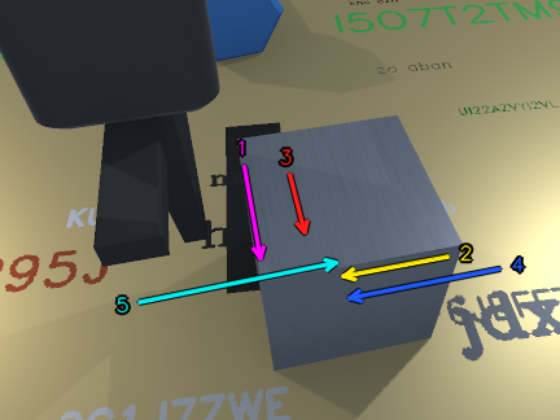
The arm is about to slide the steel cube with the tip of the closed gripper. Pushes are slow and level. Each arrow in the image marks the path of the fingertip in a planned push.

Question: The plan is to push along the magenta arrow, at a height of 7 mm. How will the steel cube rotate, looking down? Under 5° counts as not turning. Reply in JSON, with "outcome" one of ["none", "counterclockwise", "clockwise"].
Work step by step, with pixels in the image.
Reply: The push goes from (244, 166) to (260, 258).
In the image, it goes mostly down.
The center of mass is at (336, 241). Projected to the push's height, it's at (334, 275).
The push's line passes left of the center of mass.
Pushing down, left of the center of mass, turns it counterclockwise.
Answer: {"outcome": "counterclockwise"}
